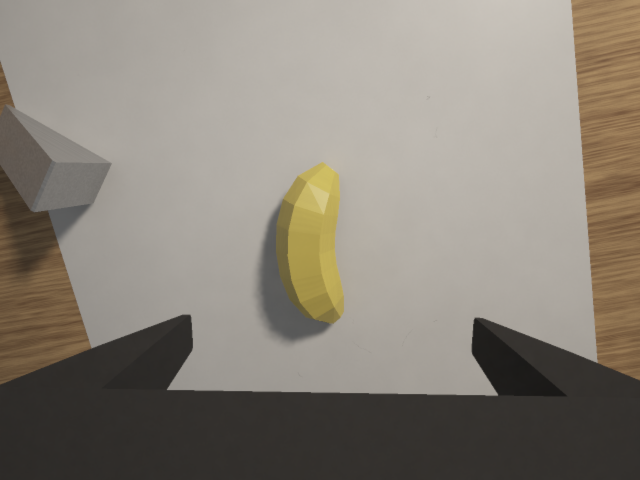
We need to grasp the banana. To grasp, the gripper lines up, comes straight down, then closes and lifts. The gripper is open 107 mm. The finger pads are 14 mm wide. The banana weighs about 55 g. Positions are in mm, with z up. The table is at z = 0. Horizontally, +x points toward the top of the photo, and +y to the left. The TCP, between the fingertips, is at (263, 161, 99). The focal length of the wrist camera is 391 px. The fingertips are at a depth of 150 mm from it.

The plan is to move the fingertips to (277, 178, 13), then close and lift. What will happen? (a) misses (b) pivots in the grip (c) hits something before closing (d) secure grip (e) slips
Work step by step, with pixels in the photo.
Open fingertips: (213, 249) and (392, 251)
Their height above the table: 13 mm
Way in: clear.
The fingers overlap it by 17 mm from their tips.
Width at the pads: 35 mm
Once gripped, the pads press on it head-on.
Weight: about 55 g
Center of mass: (311, 249), 3 mm horizontally from the middle of where it's gripped
The pads can hold that.
Answer: d

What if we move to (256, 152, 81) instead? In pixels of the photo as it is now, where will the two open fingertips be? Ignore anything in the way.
(227, 328) and (476, 332)

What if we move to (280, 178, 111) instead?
(129, 300) and (438, 303)

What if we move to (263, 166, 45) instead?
(218, 288) and (424, 290)

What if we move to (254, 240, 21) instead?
(108, 289) and (287, 291)

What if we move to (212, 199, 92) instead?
(117, 435) and (366, 440)

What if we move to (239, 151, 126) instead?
(198, 433) and (528, 439)

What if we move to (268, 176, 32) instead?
(207, 272) and (401, 274)
